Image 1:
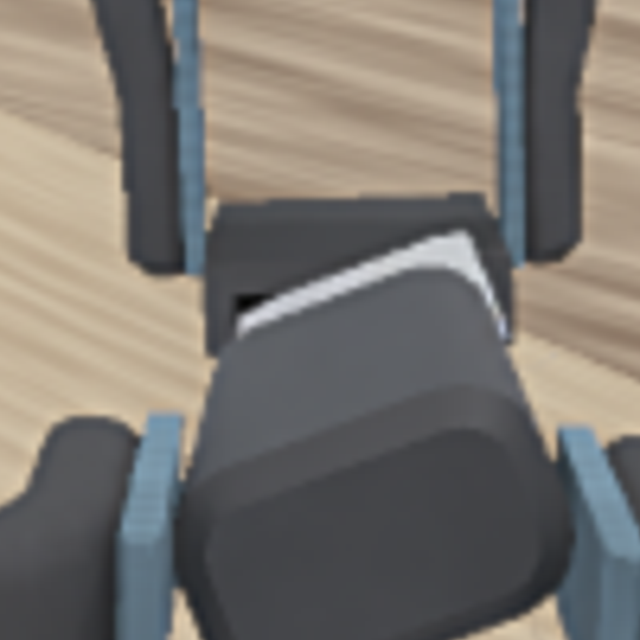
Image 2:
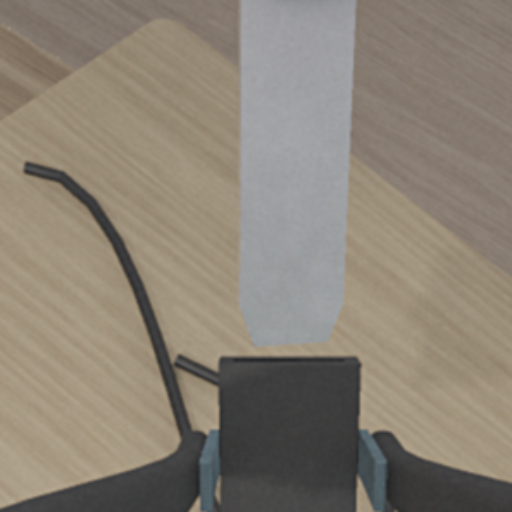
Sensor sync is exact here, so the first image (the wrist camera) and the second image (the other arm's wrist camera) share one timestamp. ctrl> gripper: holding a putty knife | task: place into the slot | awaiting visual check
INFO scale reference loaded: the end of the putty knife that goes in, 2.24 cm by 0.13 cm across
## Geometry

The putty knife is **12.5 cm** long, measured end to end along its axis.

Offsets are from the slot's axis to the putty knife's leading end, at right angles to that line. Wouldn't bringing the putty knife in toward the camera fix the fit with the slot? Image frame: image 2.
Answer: No
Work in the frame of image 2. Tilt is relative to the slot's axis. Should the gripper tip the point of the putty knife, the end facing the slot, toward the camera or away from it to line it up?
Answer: Toward the camera
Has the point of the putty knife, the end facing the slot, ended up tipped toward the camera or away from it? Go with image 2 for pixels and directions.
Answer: Away from it
